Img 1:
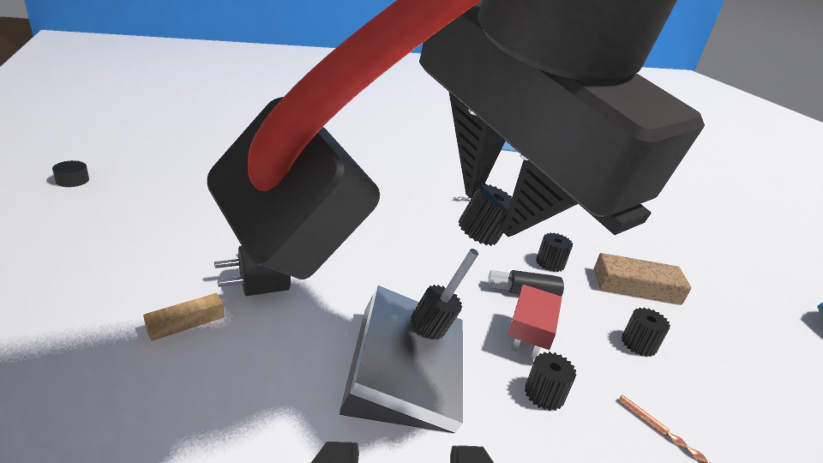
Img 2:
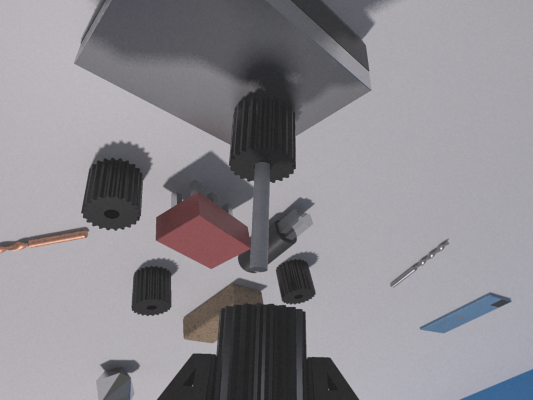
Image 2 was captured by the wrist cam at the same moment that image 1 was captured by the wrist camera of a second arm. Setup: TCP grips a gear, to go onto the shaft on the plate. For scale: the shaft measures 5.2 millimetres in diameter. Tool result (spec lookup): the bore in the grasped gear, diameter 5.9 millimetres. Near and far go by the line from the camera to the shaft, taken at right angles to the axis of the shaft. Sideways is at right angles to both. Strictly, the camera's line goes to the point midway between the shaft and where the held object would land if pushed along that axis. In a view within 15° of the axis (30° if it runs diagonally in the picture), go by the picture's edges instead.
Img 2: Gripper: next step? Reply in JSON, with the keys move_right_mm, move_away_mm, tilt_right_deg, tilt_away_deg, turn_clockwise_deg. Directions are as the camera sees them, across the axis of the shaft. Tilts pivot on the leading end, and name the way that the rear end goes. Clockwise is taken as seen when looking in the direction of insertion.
{"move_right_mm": -1.6, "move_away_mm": 5.4, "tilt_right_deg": 0, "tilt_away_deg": 0, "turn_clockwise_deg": 0}

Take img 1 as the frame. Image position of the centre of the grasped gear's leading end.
[477, 231]

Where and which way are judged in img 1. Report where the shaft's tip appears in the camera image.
[474, 251]

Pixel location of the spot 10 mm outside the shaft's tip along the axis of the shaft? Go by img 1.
[483, 237]

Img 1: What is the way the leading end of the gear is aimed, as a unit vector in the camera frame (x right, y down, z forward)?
[-0.41, 0.76, 0.50]

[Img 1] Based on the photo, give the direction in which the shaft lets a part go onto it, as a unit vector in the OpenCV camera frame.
[-0.41, 0.76, 0.50]

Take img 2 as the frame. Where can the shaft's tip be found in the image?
[258, 269]

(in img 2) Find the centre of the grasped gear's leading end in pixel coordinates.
[262, 312]

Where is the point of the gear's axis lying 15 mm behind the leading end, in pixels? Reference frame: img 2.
[261, 375]

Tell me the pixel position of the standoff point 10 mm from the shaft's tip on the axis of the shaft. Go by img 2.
[257, 304]

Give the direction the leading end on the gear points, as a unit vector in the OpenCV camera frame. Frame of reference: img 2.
[0.03, -0.89, 0.46]

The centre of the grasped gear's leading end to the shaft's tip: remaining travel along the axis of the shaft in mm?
13 mm

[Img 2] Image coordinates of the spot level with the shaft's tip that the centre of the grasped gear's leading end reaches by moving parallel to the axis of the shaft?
[264, 264]

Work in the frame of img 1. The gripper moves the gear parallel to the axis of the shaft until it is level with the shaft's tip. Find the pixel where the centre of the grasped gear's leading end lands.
[465, 250]
